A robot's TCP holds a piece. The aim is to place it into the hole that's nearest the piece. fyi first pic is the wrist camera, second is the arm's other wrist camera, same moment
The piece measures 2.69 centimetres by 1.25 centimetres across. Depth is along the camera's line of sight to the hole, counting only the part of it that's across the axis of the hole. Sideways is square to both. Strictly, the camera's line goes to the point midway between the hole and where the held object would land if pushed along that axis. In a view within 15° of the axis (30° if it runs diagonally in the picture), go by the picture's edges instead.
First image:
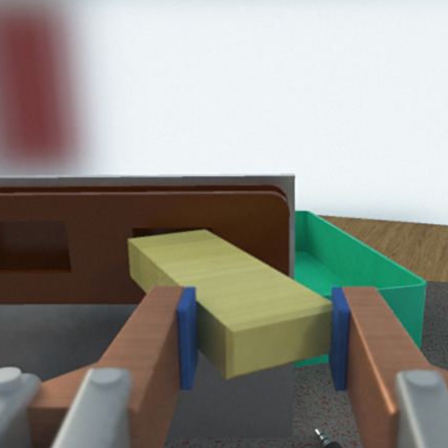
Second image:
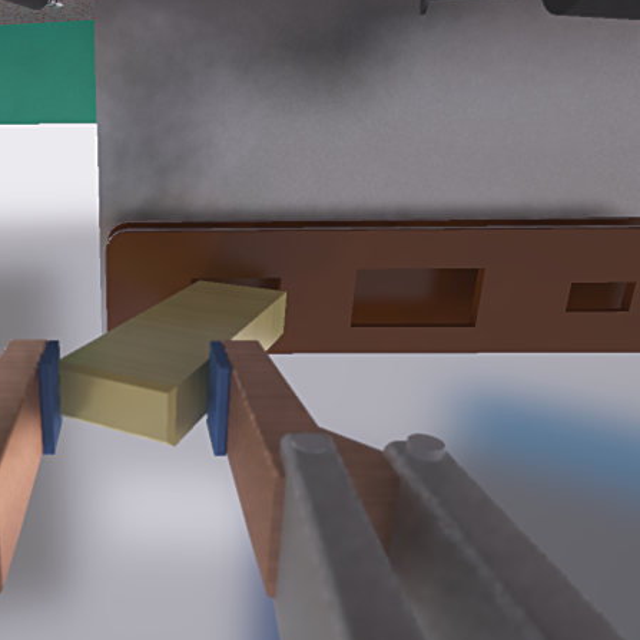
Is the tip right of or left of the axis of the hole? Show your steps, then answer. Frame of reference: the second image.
Tip at (241, 305), hole at (235, 299)
Gap along the axis ≈ 6.0 mm
Pushed straight in, it lands at (238, 299)
Its miss has a component of 2.9 px right
Scale that way ≈ 3.25 px/mm
Offset = 2.9 / 3.25 = 0.9 mm
So: right
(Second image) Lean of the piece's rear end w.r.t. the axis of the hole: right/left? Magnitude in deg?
left, 24°
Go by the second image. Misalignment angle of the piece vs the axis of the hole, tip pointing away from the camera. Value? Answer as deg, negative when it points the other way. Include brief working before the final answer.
Tip at (241, 305)
50 mm back along its center line: (171, 358)
If it were straight, that would be at (278, 369)
The difference has a component of 49.5 px toward the camera
At about 4.04 px/mm, that's 49.5 / 4.04 = 12.3 mm
Its rear end leans asin(12.3 / 50) = 14° that way, so its tip points away from the camera
So: 14
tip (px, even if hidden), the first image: (167, 251)
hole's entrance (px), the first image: (173, 246)
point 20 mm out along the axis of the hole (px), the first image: (163, 264)
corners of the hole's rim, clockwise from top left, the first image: (132, 228), (212, 227), (214, 265), (135, 265)
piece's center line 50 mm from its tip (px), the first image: (229, 299)
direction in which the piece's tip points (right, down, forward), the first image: [-0.46, -0.27, 0.85]
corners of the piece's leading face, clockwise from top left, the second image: (204, 283), (283, 294), (280, 327), (203, 315)
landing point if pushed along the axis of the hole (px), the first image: (170, 246)
